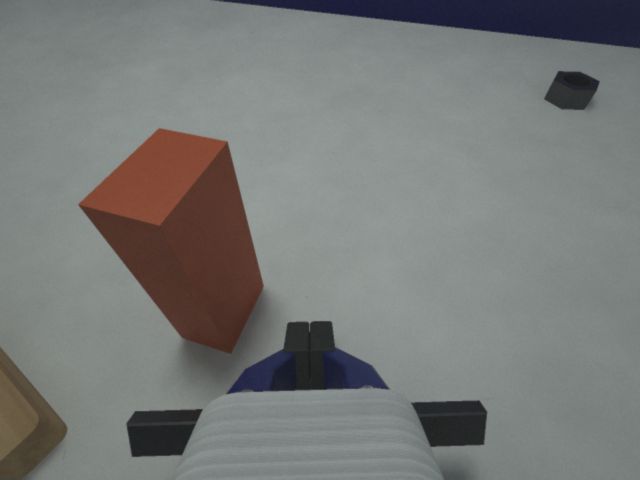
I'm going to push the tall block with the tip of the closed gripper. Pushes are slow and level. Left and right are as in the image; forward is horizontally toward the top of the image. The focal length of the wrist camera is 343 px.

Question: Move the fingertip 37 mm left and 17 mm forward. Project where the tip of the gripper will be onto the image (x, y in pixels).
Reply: (232, 306)

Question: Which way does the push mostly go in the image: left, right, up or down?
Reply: left

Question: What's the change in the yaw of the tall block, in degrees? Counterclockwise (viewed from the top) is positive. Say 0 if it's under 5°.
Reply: 0

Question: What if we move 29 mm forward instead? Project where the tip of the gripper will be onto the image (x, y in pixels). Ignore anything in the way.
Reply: (311, 283)
